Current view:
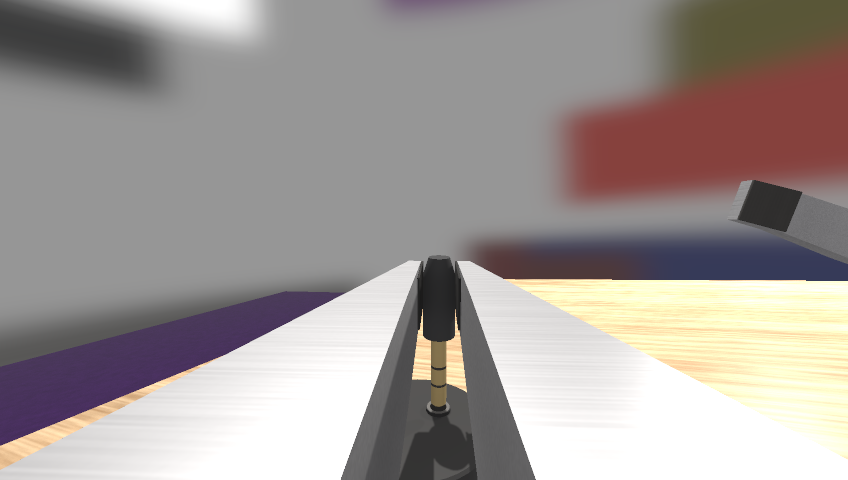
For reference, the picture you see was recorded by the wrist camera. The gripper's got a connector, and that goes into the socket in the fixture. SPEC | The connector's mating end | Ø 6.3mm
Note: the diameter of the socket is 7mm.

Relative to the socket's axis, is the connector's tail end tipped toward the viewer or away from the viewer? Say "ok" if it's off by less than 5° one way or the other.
ok
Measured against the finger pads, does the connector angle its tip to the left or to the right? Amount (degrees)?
0°
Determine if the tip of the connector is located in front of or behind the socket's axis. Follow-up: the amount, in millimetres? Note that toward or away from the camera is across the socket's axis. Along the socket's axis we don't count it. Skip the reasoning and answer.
2 mm in front
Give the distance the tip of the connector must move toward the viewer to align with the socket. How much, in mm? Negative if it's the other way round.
-2
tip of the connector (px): [438, 403]
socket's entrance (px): [438, 406]
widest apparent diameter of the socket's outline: 16 px
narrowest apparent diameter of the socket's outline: 10 px
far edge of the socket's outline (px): [438, 401]
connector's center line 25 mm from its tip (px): [438, 346]
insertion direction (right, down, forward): [0.00, 0.99, 0.14]
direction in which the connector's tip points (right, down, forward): [0.00, 0.99, 0.14]
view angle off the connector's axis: 56°
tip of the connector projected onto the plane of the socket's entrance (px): [438, 410]
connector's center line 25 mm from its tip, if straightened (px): [438, 346]
